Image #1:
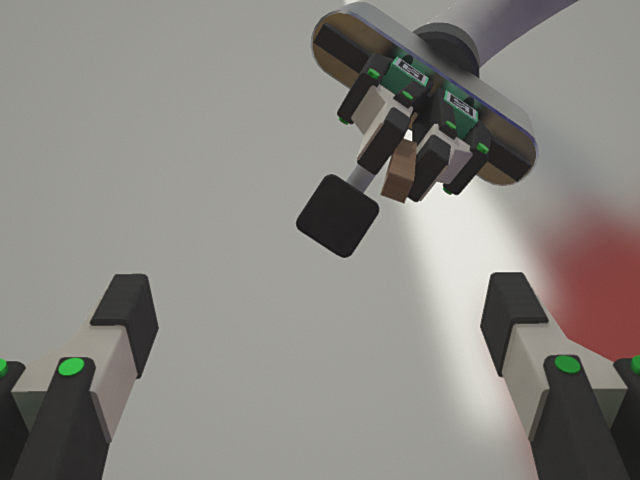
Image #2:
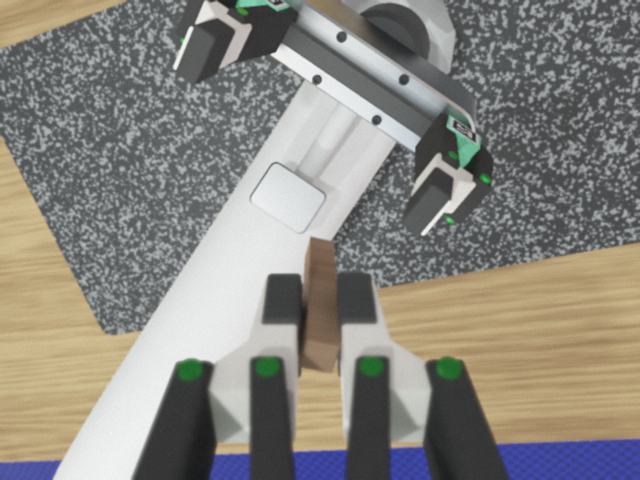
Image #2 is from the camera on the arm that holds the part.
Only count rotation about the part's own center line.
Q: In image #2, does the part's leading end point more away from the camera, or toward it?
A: Away
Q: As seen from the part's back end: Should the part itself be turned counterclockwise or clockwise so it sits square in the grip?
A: Counterclockwise
